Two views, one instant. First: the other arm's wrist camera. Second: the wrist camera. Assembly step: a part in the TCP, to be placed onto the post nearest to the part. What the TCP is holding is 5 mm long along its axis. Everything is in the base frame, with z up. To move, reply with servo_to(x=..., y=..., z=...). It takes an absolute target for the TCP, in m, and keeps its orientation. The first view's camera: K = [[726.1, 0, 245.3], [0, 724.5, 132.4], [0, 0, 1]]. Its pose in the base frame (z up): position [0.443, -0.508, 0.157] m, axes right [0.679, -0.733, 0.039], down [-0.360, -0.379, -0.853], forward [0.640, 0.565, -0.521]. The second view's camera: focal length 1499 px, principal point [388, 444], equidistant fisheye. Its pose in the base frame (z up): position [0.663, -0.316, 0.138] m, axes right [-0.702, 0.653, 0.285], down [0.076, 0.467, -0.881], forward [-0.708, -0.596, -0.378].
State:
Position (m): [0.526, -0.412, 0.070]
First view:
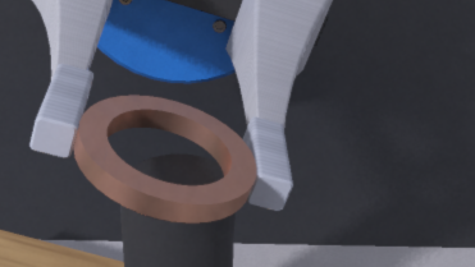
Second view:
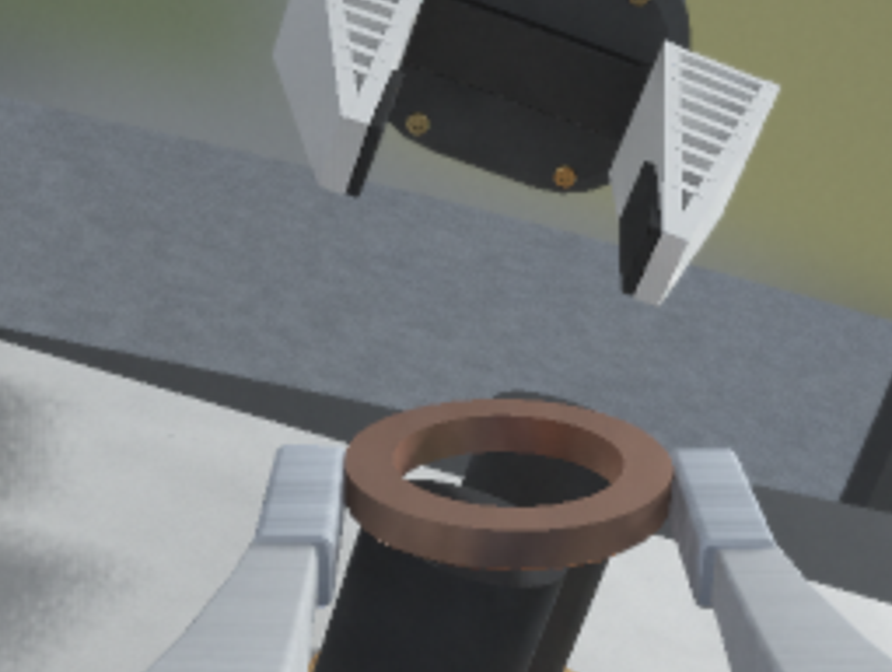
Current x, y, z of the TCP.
[0.526, -0.412, 0.070]
